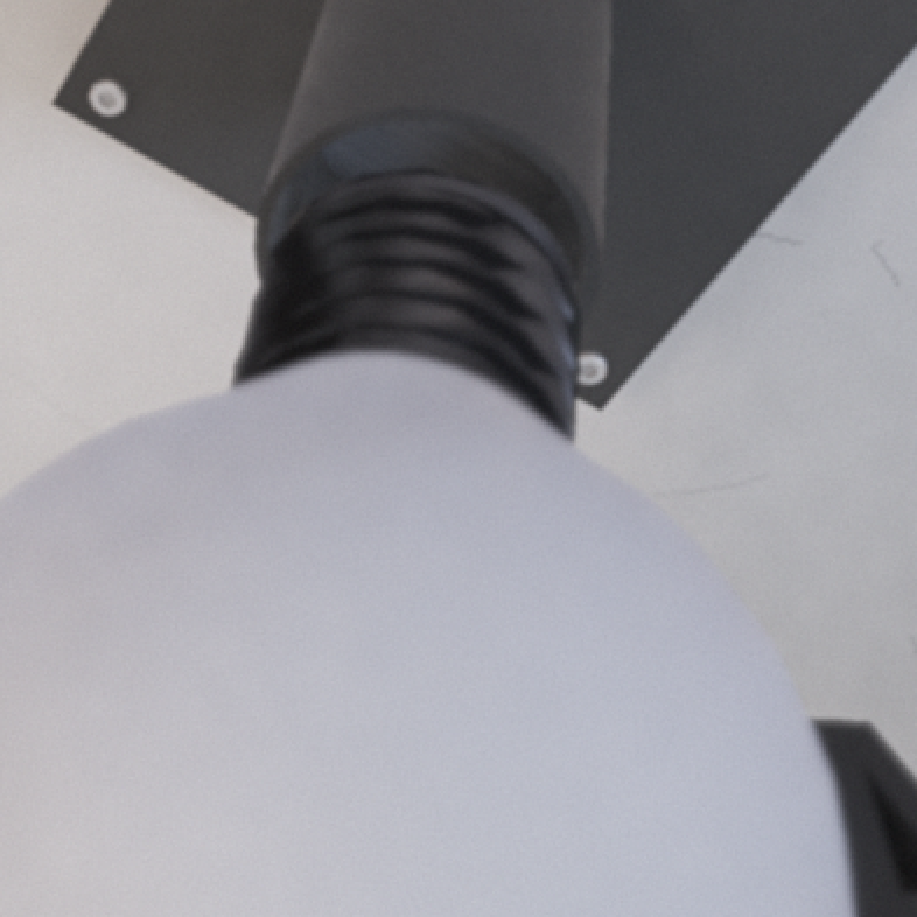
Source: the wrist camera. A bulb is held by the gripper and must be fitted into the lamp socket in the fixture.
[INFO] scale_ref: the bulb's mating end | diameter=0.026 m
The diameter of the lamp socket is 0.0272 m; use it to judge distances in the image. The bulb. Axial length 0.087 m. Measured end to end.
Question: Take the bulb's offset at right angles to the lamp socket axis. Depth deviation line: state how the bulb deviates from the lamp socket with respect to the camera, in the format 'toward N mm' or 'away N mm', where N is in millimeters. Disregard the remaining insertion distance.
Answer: toward 3 mm

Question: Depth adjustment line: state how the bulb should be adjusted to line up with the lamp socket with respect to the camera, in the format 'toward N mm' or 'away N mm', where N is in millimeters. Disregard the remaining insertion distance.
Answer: away 3 mm
